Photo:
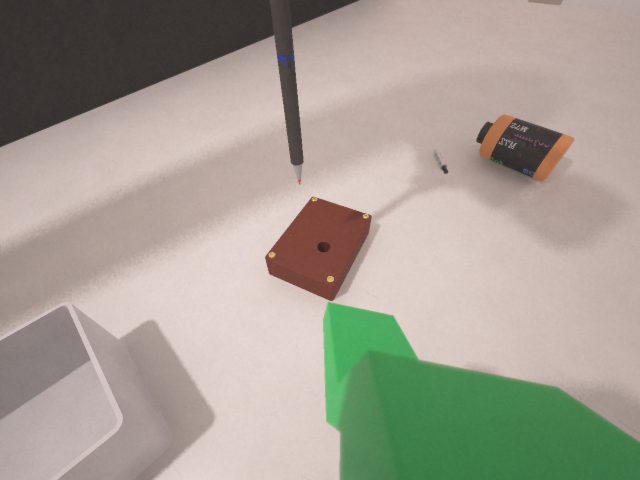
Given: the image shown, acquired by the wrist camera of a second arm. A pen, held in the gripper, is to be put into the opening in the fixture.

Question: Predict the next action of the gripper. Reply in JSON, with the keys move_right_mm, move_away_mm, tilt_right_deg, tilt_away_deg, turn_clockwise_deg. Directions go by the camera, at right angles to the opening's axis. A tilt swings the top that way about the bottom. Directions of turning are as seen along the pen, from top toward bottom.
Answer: {"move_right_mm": 17.8, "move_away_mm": -1.2, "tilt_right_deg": 2, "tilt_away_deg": 0, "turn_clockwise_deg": 0}

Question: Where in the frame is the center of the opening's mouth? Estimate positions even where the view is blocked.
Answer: (323, 246)

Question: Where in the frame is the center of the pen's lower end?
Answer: (299, 184)

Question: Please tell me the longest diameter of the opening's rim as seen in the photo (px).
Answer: 14

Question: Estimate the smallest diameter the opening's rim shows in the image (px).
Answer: 10

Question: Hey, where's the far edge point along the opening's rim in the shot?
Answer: (323, 241)

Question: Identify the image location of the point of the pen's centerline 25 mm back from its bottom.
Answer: (296, 154)

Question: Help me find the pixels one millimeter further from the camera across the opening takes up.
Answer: 0.8

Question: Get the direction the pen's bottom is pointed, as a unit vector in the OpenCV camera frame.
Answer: [0.04, 0.66, 0.75]

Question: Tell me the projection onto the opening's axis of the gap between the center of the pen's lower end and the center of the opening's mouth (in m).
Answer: 0.0714

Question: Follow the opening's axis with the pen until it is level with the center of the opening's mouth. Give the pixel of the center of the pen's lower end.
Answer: (304, 246)

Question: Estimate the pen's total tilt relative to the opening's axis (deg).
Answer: 2
